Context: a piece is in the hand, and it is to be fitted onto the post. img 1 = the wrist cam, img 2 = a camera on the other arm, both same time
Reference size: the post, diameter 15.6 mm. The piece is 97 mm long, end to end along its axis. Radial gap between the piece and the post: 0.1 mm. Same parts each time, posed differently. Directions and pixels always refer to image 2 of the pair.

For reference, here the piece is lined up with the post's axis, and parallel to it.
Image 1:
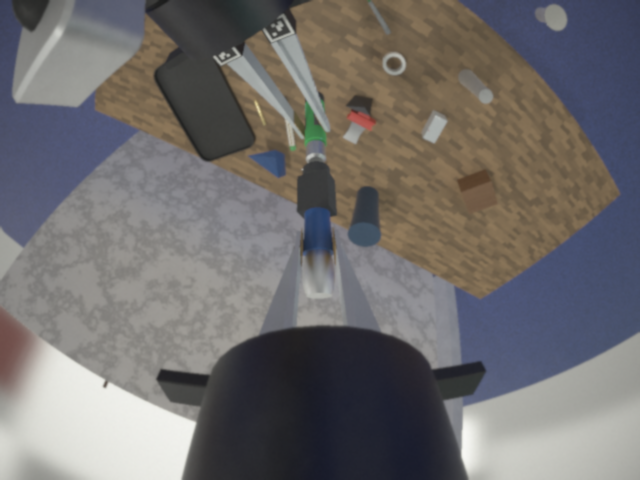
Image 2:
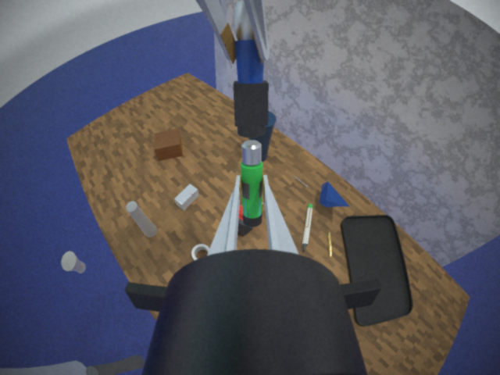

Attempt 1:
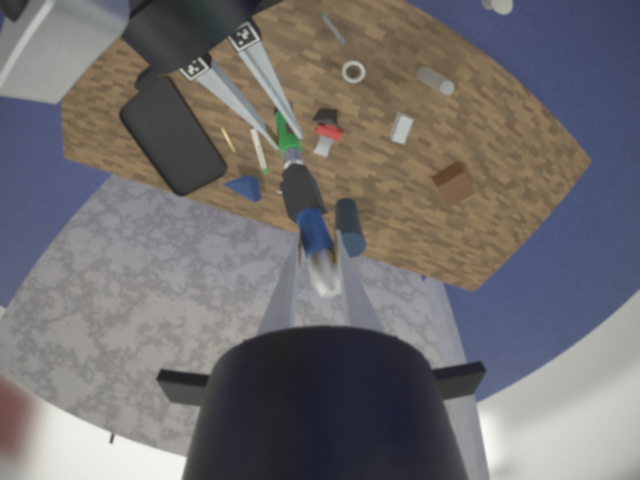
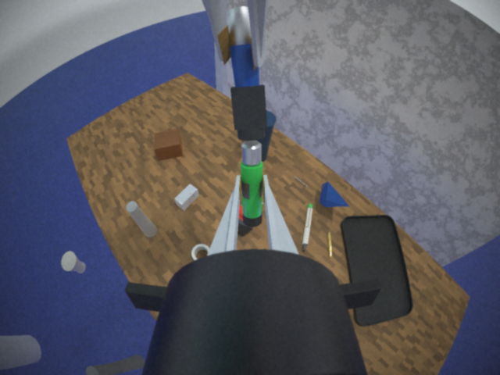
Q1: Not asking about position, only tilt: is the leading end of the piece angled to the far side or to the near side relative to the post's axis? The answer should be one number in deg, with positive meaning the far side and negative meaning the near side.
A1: -5
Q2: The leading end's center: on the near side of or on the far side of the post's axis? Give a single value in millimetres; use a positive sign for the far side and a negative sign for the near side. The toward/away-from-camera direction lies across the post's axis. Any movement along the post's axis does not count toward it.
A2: 0.0
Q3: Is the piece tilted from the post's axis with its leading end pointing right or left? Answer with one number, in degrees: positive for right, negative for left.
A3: 4
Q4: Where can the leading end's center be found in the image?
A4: (251, 136)
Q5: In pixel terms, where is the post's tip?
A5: (251, 142)
